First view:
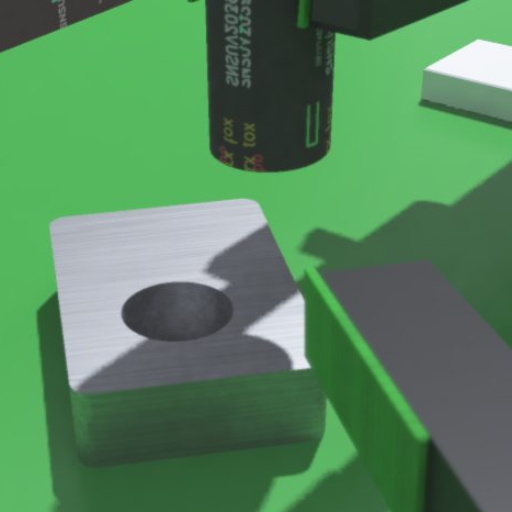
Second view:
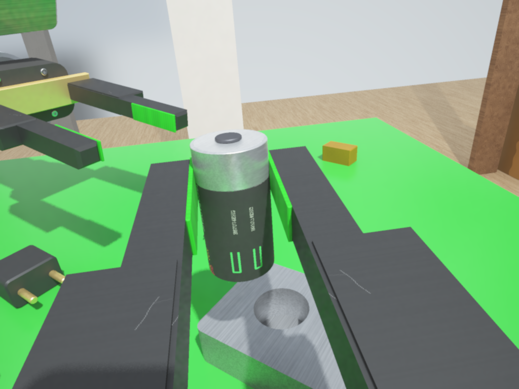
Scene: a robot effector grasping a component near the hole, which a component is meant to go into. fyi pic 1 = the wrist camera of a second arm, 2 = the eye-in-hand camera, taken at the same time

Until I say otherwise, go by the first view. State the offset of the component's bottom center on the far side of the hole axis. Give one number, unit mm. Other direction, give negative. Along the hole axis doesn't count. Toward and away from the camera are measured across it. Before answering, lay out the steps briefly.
The first view: bottom at (269, 147), hole at (177, 310)
The second view: bottom at (241, 261), hole at (281, 307)
Let g be the gap along the axis, d the offset away from the first view's camera, and s the offset to the right in the first view
s ≈ 21.4 mm
In the first view it looks 34.0 mm out along the axis: 0.85 g + 0.53 d - 0.03 s = 34.0
In the second view it looks 18.1 mm out along the axis: 0.71 g - 0.47 d - 0.52 s = 18.1
Solving: g = 41.0 mm, d = -0.3 mm
Answer: -0.3

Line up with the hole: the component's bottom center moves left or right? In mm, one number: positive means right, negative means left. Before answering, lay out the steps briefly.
Bottom at (269, 147), hole at (177, 310)
Gap along the axis ≈ 40.9 mm
Pushed straight in, it lands at (266, 309)
Its miss has a component of 89.7 px right
Scale that way ≈ 4.19 px/mm
Offset = 89.7 / 4.19 = 21.4 mm
Answer: -21.4
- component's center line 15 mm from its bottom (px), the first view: (270, 79)
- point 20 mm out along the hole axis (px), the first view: (174, 235)
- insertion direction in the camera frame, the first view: [0.04, 0.79, 0.61]
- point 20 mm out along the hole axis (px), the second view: (279, 274)
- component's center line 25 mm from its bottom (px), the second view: (235, 205)
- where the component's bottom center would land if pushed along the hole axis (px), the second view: (250, 334)

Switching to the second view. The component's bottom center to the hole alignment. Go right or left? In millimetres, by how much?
15.5 mm right

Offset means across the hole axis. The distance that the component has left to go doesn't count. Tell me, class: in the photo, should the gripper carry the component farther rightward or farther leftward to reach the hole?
It should carry it farther rightward.
